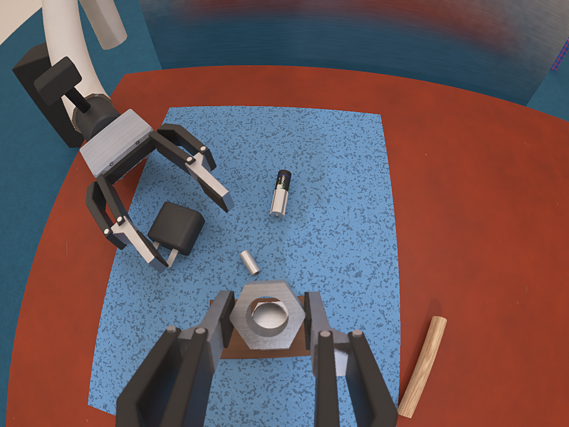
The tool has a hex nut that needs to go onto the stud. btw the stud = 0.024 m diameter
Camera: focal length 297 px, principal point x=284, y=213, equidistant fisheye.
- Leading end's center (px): x=269, y=310
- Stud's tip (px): x=269, y=318
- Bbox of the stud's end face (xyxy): [253, 302, 286, 334]
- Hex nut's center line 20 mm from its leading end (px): x=267, y=316
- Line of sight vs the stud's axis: 8.2°
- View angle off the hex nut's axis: 12.1°
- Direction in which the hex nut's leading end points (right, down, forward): [0.02, 0.13, 0.99]
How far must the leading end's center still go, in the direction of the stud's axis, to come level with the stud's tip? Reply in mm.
Can't tell exactly from nearly end-on: probably 5 to 26 mm. A side view would help.
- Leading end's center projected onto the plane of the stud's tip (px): x=270, y=312
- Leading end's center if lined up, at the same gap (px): x=268, y=317
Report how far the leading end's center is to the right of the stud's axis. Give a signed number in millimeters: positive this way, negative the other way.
0.6
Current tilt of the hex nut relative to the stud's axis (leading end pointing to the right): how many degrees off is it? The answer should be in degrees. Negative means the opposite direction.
0.3
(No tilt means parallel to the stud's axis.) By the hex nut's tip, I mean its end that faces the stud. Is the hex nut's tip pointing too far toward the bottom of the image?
No
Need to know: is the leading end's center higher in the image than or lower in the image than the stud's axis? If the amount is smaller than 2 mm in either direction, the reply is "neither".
Higher
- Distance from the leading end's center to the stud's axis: 4.6 mm
